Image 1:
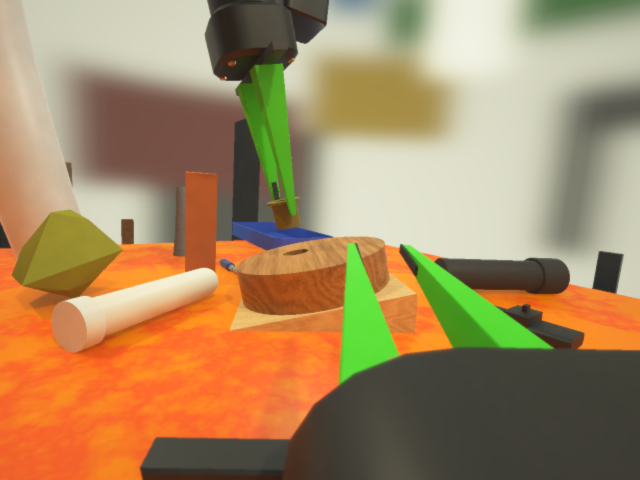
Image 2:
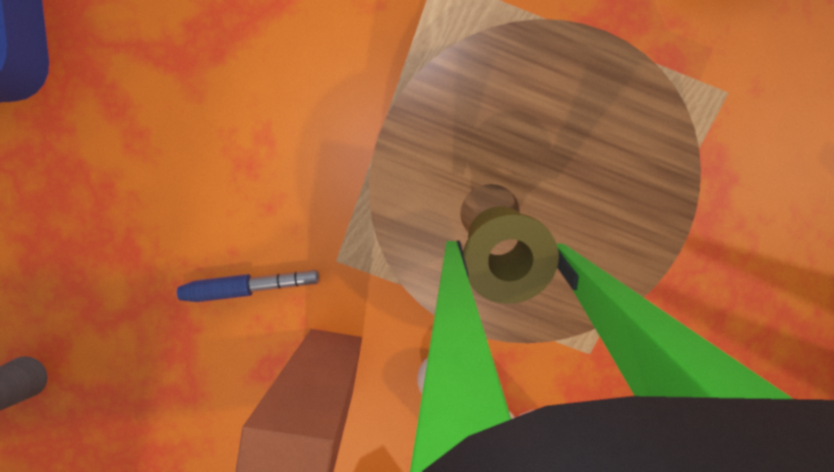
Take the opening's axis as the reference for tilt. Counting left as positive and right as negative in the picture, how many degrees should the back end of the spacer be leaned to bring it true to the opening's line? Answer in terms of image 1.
-1.6°
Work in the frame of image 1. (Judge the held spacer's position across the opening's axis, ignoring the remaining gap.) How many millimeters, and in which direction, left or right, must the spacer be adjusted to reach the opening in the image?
2.0 mm, right
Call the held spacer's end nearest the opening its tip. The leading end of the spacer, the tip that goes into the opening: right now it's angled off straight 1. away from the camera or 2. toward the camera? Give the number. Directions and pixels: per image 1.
1
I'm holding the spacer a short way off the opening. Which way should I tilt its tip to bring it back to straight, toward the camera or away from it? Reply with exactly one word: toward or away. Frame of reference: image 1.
toward
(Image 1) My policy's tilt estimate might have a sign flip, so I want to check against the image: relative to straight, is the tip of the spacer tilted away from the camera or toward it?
The tip is tilted away from the camera.
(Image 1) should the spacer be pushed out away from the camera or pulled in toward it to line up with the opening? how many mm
pushed out away from the camera, 1.6 mm
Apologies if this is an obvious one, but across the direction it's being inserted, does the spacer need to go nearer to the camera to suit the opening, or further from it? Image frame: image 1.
further
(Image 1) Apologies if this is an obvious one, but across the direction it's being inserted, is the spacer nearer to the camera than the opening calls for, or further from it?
nearer
